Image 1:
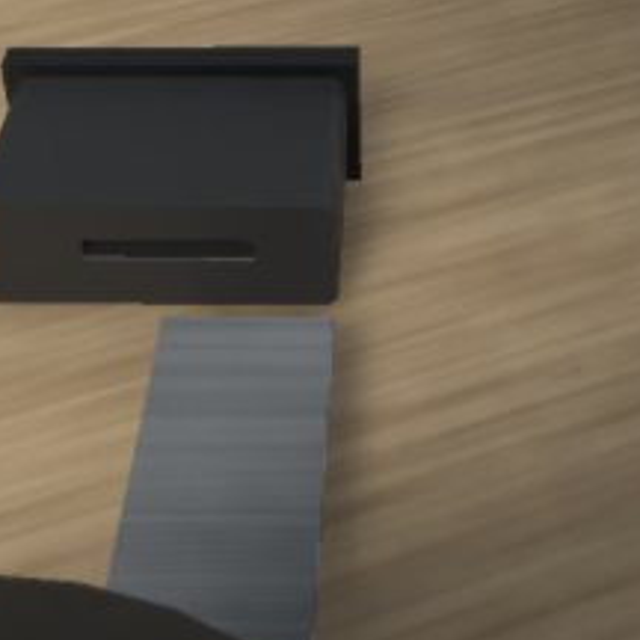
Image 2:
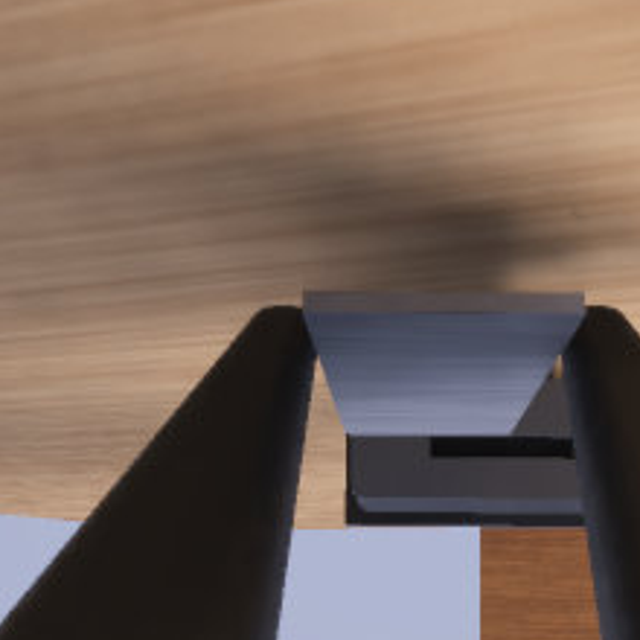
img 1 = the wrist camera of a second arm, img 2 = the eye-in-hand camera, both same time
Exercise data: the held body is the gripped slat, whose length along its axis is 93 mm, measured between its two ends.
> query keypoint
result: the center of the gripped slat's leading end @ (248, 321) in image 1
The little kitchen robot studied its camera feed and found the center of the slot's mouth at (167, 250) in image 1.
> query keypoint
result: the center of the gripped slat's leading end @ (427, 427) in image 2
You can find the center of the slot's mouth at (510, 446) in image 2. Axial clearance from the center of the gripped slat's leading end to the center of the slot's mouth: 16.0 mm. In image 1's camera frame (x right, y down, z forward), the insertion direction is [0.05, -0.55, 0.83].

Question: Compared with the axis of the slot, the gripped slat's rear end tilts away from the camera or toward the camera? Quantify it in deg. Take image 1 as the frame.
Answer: 0°

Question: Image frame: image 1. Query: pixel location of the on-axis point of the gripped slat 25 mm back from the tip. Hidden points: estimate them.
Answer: (231, 442)

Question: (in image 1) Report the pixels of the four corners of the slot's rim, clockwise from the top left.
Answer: (82, 241), (251, 242), (253, 258), (84, 257)

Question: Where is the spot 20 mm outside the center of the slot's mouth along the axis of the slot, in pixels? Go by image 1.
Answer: (149, 333)

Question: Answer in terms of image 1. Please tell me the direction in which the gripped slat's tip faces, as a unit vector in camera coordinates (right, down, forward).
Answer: [0.05, -0.55, 0.83]

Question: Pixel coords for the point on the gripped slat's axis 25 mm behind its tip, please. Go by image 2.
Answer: (430, 405)

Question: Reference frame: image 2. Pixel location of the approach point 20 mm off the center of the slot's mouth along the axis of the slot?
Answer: (520, 432)

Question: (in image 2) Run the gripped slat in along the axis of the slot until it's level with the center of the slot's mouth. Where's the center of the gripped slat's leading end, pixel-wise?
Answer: (426, 439)

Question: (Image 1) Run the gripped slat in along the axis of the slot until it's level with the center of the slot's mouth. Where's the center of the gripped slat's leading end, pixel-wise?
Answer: (257, 255)
